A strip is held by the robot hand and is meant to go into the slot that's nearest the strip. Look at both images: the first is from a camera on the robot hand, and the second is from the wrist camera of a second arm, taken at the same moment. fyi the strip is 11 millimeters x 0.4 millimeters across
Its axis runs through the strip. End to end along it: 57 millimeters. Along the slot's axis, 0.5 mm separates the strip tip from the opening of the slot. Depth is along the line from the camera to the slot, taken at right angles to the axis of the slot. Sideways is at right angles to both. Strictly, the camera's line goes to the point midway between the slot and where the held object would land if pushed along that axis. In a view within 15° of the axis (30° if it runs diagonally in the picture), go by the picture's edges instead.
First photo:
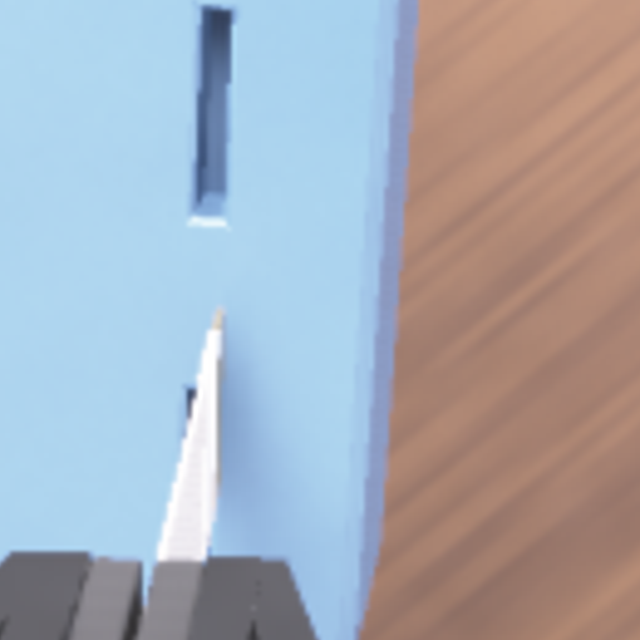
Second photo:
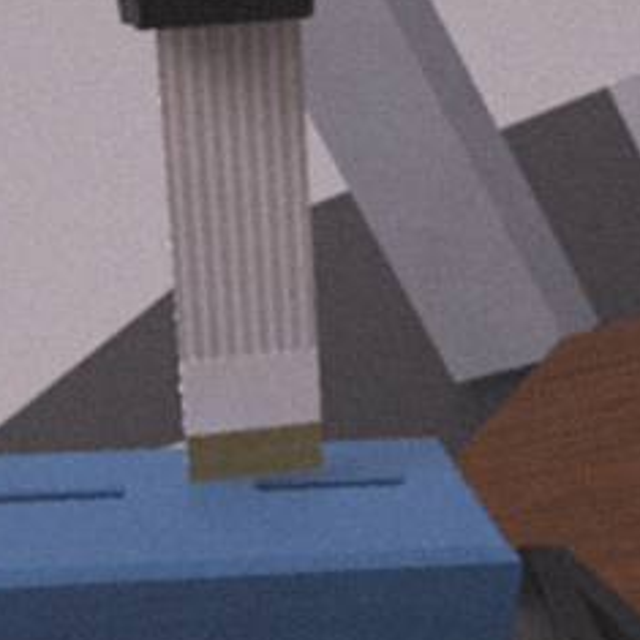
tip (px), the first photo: [218, 397]
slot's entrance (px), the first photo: [197, 486]
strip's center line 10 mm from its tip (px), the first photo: [202, 468]
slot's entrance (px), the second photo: [333, 482]
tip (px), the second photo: [256, 474]
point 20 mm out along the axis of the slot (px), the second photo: [341, 241]
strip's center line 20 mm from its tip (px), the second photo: [240, 230]
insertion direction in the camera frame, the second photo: [-0.01, 0.94, 0.35]
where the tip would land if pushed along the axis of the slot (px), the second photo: [256, 480]
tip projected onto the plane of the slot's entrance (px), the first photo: [219, 393]

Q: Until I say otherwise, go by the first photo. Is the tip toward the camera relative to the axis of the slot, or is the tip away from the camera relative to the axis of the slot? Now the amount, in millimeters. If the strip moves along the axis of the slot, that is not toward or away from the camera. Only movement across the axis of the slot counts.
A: 6 mm toward

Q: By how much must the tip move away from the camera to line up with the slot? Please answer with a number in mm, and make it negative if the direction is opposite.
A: 6

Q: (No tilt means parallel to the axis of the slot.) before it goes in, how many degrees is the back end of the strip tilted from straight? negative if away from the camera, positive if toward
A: +5°

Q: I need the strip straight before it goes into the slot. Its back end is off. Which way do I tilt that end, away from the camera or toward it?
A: Away from the camera.

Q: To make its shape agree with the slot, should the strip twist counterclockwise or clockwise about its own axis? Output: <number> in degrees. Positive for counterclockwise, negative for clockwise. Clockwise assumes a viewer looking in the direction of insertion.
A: -1

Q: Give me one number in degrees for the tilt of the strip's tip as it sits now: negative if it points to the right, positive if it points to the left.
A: +3°

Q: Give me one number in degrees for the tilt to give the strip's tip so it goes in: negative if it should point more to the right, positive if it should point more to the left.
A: -3°
